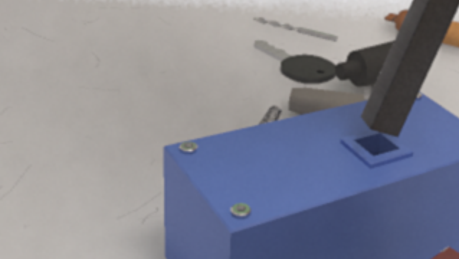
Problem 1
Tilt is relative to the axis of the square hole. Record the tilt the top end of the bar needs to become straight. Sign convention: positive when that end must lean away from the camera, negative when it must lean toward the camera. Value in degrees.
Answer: -12.3°
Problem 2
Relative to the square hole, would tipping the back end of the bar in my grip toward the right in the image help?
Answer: No
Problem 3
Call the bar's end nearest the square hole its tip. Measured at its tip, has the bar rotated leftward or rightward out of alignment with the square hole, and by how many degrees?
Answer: Leftward, 15.5°
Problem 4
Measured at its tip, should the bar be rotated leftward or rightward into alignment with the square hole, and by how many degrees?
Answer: Rightward, 15.5°
